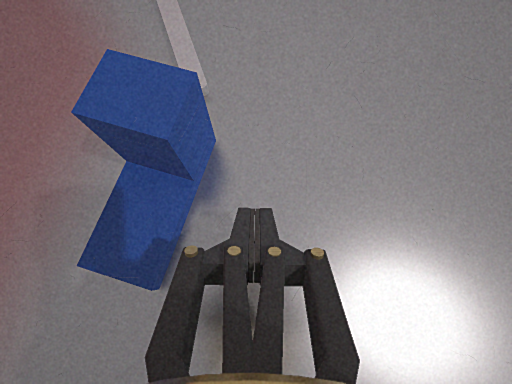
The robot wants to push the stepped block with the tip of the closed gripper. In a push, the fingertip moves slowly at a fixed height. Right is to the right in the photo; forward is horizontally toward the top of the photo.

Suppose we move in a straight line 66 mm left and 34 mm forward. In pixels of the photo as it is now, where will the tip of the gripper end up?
(124, 151)

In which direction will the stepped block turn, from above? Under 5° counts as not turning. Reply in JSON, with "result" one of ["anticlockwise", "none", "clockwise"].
{"result": "none"}

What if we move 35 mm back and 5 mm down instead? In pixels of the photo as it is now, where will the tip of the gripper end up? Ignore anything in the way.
(254, 297)

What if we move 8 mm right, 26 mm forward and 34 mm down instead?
(268, 186)
